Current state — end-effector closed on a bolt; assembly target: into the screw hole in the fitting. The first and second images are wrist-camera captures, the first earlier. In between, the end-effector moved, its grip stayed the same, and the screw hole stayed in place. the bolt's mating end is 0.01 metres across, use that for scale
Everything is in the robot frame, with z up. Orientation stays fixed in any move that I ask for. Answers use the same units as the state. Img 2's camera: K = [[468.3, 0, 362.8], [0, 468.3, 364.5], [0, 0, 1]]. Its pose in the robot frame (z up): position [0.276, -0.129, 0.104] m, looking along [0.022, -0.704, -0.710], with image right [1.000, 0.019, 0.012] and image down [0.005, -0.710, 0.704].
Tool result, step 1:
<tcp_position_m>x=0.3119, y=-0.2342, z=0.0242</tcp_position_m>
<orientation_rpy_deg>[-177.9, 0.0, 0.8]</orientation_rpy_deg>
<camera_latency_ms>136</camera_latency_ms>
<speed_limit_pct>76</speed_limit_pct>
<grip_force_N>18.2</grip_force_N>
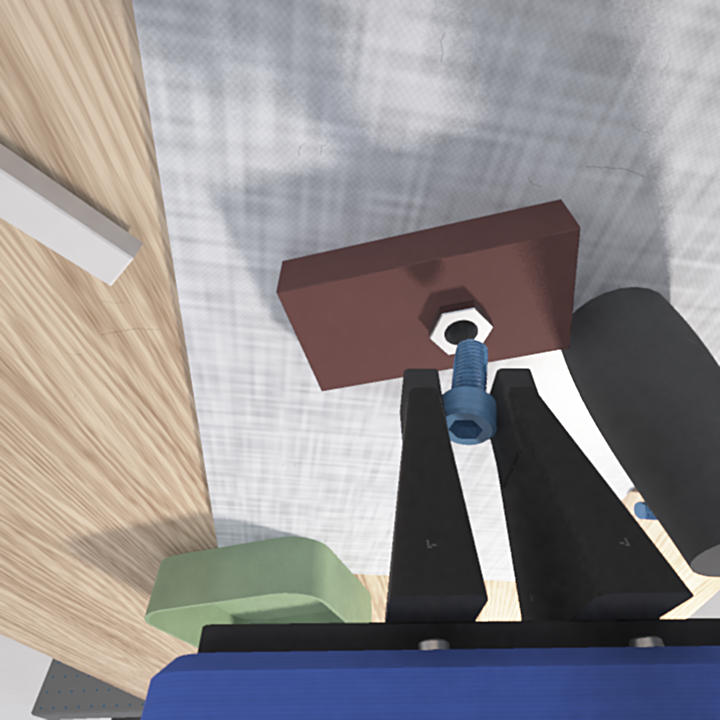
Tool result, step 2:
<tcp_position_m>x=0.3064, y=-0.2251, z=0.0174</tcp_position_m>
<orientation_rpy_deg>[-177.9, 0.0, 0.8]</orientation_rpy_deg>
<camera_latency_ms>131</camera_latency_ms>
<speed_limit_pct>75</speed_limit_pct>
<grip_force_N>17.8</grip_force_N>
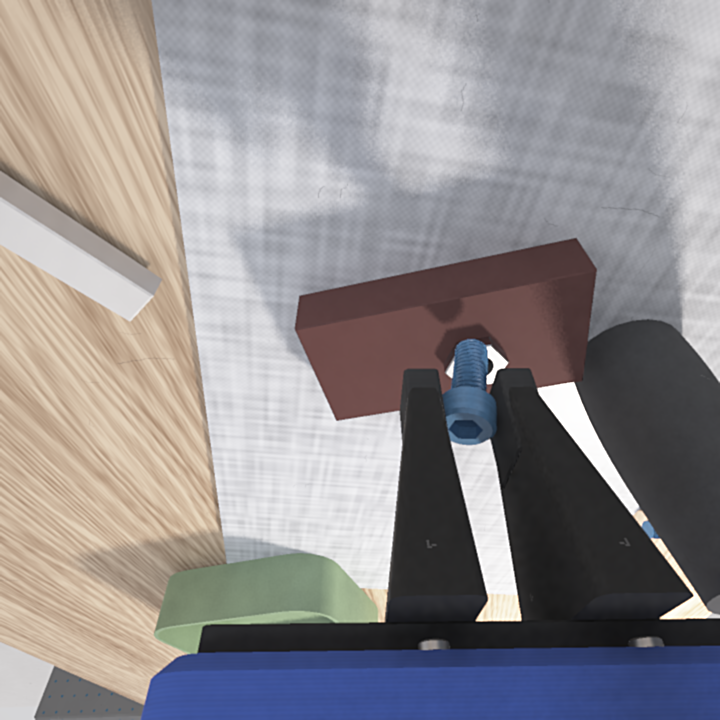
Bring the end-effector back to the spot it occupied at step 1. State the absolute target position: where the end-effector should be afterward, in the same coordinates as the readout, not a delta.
x=0.3119, y=-0.2342, z=0.0242
